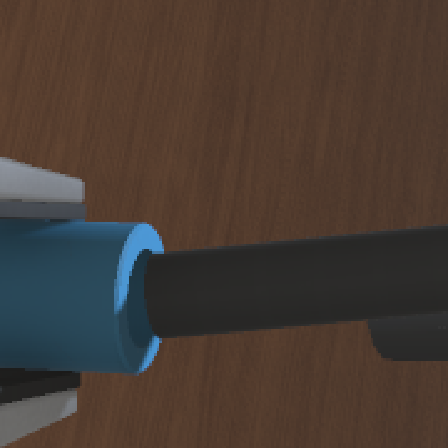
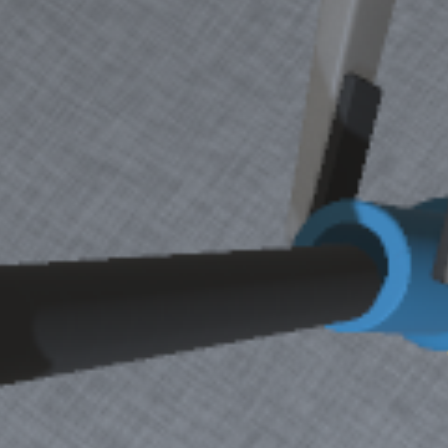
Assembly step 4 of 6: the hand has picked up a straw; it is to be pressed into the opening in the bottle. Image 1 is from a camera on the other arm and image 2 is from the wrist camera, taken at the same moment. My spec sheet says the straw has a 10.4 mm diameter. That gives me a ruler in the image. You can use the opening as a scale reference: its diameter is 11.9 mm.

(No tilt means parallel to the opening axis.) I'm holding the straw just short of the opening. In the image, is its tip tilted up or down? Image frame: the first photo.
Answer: Down
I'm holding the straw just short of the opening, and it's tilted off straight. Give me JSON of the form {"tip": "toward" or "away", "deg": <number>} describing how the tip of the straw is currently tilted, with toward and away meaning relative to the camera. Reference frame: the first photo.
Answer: {"tip": "toward", "deg": 2}
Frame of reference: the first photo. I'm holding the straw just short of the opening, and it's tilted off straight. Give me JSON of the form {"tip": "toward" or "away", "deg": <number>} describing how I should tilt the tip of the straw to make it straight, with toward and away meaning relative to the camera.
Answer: {"tip": "away", "deg": 2}
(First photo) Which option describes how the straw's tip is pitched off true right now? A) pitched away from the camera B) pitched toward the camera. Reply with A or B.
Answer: B
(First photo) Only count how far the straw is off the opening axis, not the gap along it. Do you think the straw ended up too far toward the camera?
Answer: No
